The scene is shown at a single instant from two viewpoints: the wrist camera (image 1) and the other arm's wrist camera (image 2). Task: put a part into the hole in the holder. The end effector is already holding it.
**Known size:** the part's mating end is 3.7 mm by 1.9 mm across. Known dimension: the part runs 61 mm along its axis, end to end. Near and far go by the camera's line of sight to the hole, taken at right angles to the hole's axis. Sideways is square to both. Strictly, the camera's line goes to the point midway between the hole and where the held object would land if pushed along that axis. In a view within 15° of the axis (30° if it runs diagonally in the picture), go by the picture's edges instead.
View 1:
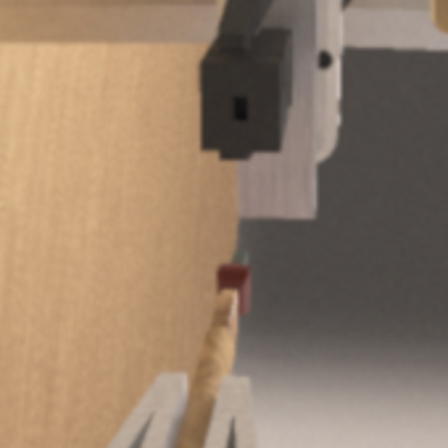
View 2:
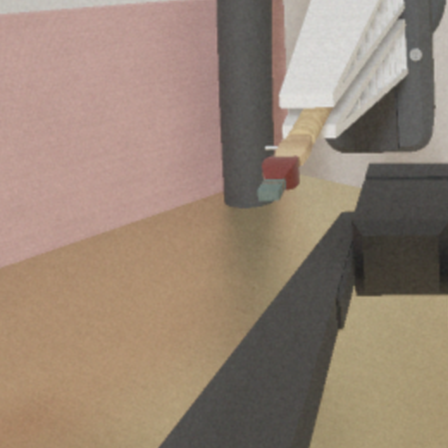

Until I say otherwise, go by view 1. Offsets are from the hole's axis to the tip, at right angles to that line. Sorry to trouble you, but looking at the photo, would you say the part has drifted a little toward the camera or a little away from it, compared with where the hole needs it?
away
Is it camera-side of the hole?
No.
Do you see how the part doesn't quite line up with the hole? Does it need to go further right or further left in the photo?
It needs to go further left.
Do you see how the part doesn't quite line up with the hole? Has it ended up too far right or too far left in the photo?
It's ended up too far right.
